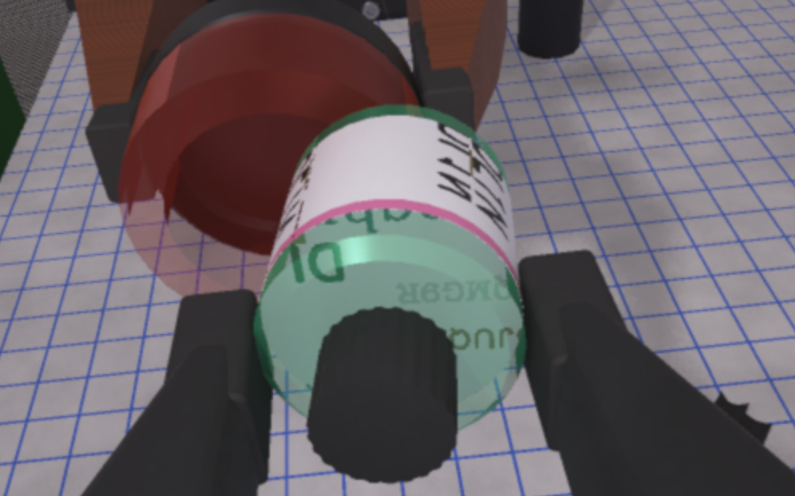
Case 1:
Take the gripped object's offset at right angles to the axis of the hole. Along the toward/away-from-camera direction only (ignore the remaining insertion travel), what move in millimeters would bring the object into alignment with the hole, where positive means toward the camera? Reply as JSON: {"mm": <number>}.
{"mm": -4.9}
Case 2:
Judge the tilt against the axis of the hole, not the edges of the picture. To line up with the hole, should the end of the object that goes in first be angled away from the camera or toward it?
toward
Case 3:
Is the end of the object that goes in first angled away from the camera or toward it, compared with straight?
away
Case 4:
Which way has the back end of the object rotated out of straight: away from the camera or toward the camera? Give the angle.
Toward the camera, 5°
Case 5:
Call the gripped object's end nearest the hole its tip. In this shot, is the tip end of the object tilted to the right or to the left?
It's tilted to the right.
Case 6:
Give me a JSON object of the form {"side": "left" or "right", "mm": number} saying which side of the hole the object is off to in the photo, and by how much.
{"side": "right", "mm": 18.6}
